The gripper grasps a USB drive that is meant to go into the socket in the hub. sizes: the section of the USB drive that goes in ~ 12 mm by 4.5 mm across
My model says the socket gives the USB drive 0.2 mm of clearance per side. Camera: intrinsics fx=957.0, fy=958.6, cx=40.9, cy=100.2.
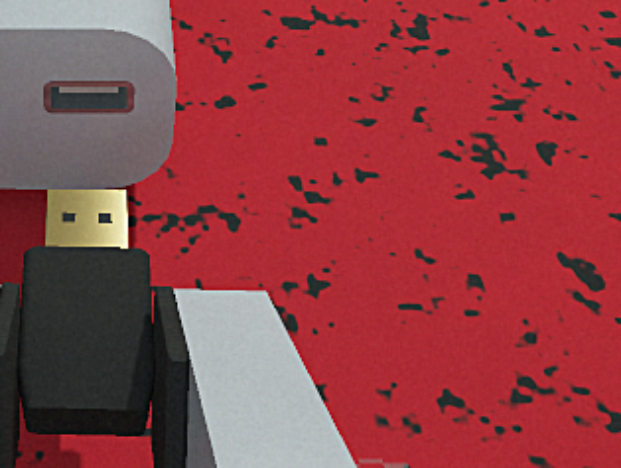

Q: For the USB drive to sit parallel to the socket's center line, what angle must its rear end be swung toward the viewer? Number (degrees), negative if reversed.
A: -1

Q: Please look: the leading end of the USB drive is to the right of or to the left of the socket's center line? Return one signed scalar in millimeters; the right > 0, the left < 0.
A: -0.1

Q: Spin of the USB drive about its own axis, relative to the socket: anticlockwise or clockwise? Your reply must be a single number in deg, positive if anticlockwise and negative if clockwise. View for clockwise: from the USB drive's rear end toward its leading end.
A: -1

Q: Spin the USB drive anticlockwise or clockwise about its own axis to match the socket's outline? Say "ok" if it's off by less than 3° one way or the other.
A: ok

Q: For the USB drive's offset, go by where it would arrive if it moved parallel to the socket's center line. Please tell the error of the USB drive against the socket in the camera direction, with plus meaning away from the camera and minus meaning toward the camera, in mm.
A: +3.0 mm

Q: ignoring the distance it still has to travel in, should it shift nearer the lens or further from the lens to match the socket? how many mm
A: nearer the lens, 3.0 mm
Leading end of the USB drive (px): [87, 198]
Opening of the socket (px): [88, 97]
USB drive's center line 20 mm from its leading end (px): [86, 310]
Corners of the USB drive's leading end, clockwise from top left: [47, 187], [127, 188], [126, 208], [47, 207]
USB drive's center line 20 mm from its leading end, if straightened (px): [85, 310]
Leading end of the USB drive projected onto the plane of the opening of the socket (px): [88, 110]
